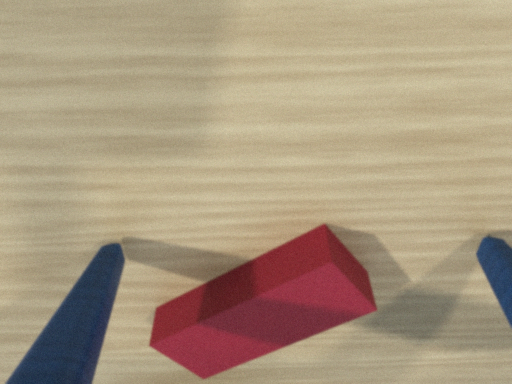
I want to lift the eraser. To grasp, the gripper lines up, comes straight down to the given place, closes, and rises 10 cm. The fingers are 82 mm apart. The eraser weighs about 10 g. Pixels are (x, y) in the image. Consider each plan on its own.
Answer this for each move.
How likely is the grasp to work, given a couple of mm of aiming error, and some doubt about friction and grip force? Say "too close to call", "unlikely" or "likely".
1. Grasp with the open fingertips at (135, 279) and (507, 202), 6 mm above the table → unlikely
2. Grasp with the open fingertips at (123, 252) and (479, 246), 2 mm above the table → unlikely
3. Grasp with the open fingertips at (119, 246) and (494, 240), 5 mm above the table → unlikely
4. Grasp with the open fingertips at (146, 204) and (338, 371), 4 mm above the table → likely
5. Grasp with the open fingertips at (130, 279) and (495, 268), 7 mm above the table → unlikely
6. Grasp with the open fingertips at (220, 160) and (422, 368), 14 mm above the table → unlikely
